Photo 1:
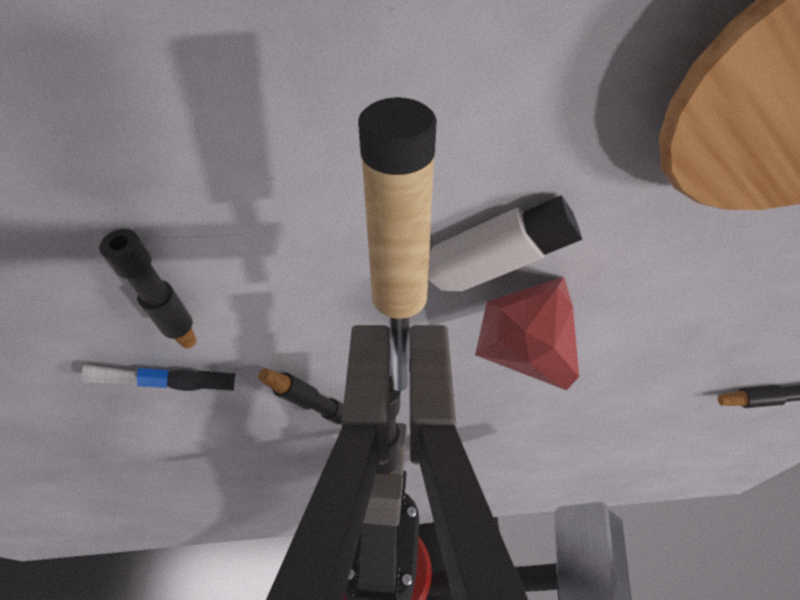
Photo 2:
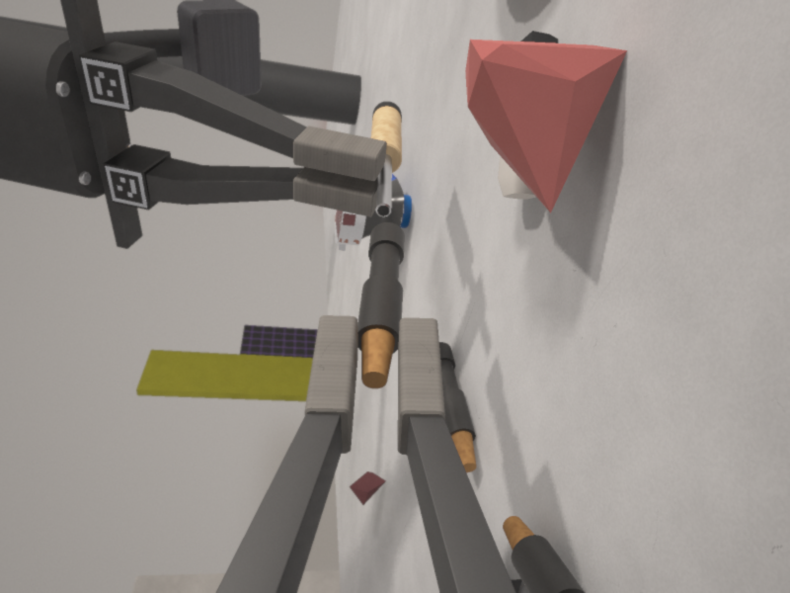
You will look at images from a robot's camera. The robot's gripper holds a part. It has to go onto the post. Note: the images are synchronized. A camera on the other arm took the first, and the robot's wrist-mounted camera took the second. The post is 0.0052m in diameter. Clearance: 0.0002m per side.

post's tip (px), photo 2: [383, 210]
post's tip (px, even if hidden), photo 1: [400, 384]
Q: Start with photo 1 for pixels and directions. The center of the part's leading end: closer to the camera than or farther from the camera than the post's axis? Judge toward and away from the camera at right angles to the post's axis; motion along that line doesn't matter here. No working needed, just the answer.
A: farther
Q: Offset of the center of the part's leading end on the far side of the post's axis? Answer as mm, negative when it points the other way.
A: 2.4
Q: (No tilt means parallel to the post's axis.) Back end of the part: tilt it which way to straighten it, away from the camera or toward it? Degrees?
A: Away from the camera, 2°
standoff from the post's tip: 7.0 mm
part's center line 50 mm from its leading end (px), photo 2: [378, 340]
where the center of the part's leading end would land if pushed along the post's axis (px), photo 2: [388, 225]
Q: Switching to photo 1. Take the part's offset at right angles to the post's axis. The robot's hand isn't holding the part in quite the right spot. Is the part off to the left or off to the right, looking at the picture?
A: It's off to the left.
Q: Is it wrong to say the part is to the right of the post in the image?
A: Yes
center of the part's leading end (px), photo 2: [387, 236]
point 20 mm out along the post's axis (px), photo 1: [400, 415]
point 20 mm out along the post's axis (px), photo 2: [382, 242]
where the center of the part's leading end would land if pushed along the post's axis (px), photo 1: [381, 377]
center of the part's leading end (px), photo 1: [382, 389]
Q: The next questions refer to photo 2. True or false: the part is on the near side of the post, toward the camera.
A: False
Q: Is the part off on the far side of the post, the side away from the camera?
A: Yes
